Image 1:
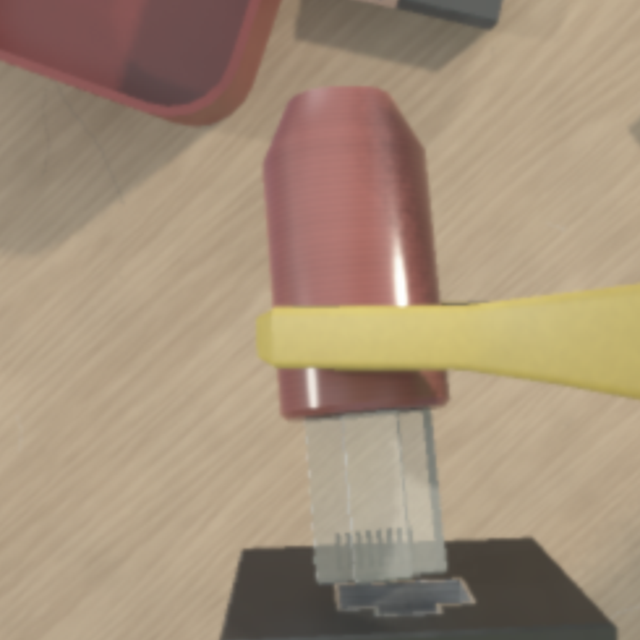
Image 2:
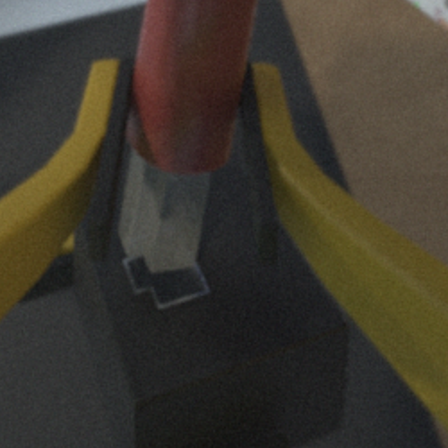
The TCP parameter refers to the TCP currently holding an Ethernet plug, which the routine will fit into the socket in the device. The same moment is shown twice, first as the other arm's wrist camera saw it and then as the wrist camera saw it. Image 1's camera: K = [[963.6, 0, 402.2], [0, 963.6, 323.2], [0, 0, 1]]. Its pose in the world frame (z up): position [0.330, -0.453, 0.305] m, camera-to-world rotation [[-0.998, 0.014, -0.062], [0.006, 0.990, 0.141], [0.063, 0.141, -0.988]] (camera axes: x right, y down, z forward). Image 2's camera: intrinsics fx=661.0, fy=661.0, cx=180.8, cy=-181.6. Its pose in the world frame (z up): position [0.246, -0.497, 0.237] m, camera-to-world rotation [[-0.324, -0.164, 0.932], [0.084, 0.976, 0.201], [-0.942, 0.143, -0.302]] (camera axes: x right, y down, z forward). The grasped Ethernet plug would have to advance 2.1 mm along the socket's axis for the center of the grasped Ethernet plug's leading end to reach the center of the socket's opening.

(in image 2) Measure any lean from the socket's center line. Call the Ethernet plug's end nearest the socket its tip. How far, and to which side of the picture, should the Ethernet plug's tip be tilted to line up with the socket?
9° to the right

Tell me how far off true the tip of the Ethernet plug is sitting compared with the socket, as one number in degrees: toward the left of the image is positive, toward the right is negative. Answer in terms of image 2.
9°

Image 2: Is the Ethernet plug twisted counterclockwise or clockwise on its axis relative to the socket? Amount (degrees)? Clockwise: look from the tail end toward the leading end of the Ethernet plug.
1° counterclockwise

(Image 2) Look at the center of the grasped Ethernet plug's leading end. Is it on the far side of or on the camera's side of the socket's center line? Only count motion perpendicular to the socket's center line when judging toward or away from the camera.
Far side

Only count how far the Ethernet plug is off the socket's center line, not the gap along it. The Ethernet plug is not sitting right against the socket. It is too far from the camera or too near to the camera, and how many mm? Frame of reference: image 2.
Too far from the camera, by 2 mm.

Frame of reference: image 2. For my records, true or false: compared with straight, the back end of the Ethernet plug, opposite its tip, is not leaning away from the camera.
False

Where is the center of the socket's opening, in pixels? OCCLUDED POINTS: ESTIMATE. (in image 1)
(402, 594)

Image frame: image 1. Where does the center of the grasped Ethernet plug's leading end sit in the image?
(379, 575)

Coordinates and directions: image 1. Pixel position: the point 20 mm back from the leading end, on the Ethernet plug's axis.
(361, 361)

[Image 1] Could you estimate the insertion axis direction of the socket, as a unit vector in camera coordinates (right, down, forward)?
[0.01, 1.00, 0.03]

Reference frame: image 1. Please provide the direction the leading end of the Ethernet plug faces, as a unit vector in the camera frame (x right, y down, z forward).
[0.09, 0.98, -0.15]

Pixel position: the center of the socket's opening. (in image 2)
(168, 264)

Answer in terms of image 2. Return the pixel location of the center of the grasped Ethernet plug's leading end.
(158, 242)

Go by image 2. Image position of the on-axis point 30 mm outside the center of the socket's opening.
(172, 73)

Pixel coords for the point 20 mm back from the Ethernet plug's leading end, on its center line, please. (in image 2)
(181, 110)

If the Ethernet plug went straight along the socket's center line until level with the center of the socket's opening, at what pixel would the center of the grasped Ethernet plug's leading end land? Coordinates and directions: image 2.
(157, 254)

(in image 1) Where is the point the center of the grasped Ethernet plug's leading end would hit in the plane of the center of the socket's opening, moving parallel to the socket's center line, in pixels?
(380, 598)
